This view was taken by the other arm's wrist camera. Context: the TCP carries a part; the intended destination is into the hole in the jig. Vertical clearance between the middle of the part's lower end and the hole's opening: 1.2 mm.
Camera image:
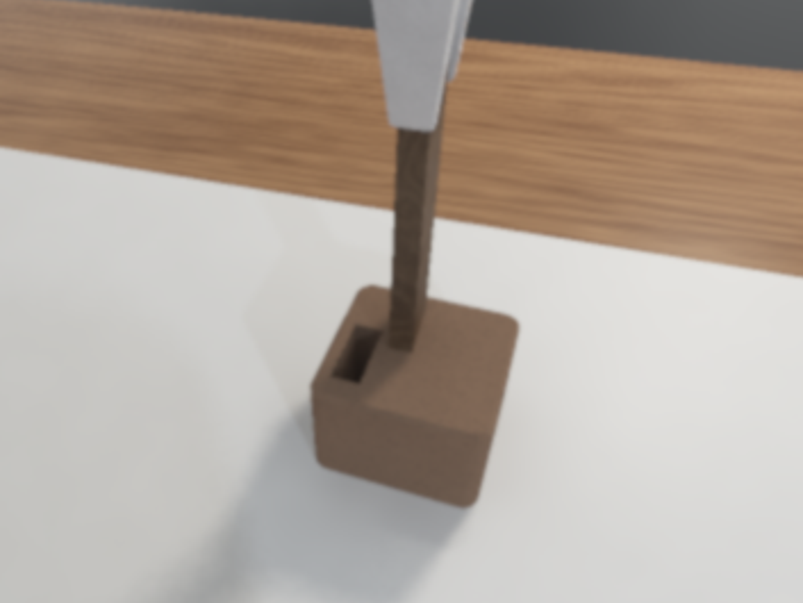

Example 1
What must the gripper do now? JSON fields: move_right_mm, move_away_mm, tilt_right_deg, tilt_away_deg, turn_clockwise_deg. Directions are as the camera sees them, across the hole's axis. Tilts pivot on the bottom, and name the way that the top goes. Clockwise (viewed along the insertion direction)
{"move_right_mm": -17.9, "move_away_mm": -11.6, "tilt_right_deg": 0, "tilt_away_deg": 0, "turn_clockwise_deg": 3}
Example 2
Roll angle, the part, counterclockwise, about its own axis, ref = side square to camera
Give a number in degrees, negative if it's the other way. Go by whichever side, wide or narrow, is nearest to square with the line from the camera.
-10
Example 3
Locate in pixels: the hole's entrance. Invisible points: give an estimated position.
(356, 352)
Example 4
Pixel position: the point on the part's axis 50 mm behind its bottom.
(415, 215)
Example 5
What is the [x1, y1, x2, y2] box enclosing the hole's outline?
[329, 324, 382, 383]
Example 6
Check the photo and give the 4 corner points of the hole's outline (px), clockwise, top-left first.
(354, 324), (382, 330), (359, 383), (329, 375)
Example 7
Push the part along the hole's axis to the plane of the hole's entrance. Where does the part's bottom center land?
(407, 331)
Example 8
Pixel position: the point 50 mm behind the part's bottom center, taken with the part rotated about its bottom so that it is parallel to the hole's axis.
(415, 215)
